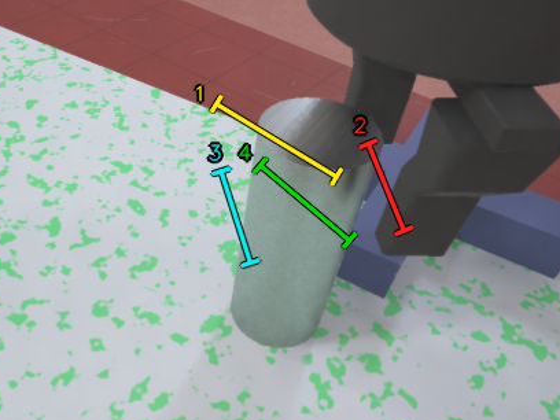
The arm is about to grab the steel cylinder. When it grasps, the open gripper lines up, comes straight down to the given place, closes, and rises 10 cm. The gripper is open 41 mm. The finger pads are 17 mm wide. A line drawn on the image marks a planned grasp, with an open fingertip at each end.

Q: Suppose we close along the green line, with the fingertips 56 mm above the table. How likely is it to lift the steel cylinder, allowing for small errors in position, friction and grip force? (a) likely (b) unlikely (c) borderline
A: a
